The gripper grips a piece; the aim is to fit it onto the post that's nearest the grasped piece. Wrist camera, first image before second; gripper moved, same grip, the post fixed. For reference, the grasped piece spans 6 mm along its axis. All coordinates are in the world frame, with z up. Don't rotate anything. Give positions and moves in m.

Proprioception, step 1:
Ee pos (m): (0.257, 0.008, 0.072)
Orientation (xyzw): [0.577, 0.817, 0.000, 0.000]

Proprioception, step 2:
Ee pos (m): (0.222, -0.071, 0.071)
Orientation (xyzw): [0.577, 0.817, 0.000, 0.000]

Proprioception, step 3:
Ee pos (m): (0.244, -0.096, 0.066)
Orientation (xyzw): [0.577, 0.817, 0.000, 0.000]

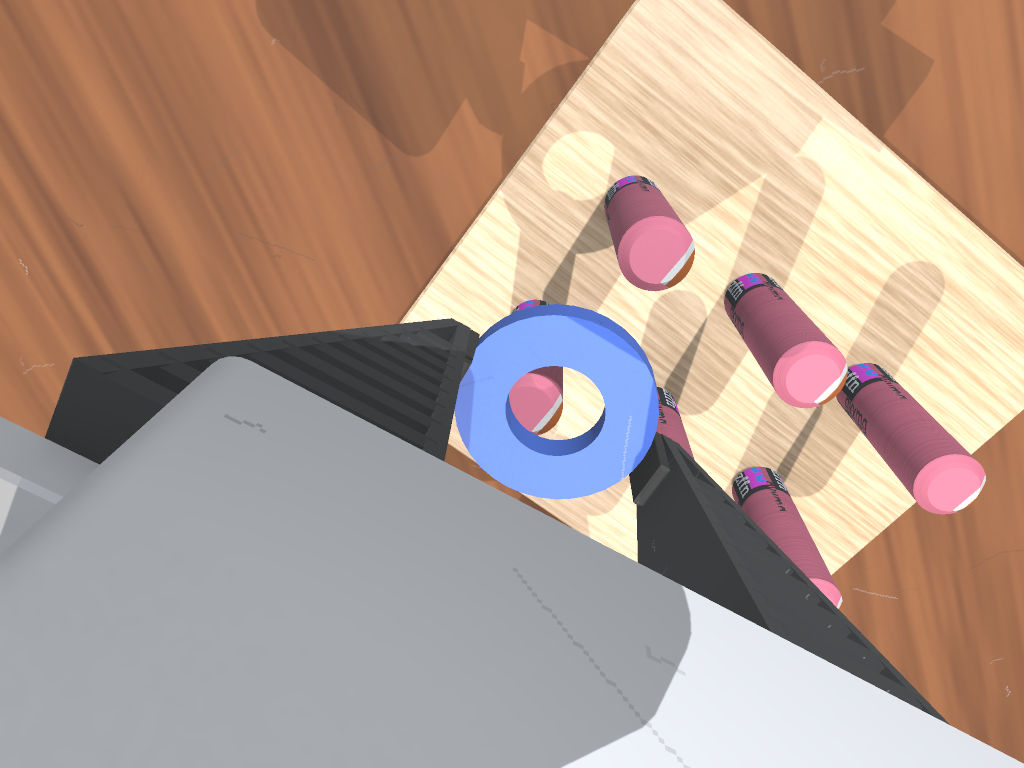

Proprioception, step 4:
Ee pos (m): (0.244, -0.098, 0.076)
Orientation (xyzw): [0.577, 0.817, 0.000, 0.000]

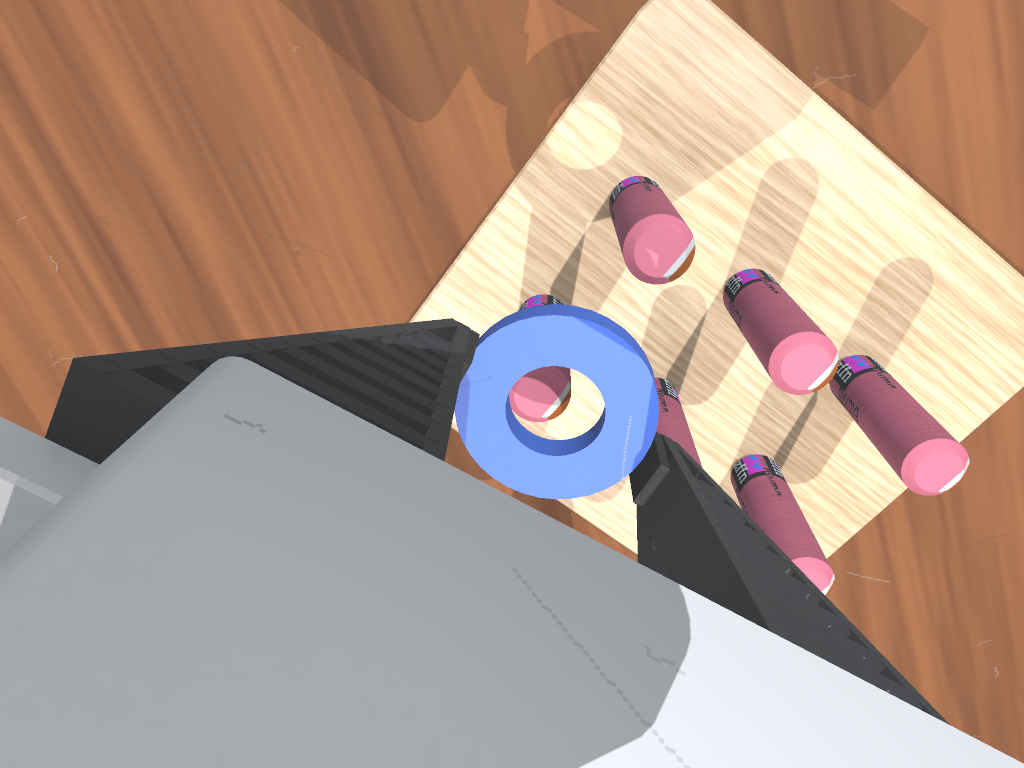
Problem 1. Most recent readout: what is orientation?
[0.577, 0.817, 0.000, 0.000]
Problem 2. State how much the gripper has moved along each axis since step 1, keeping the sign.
(-0.013, -0.106, 0.004)
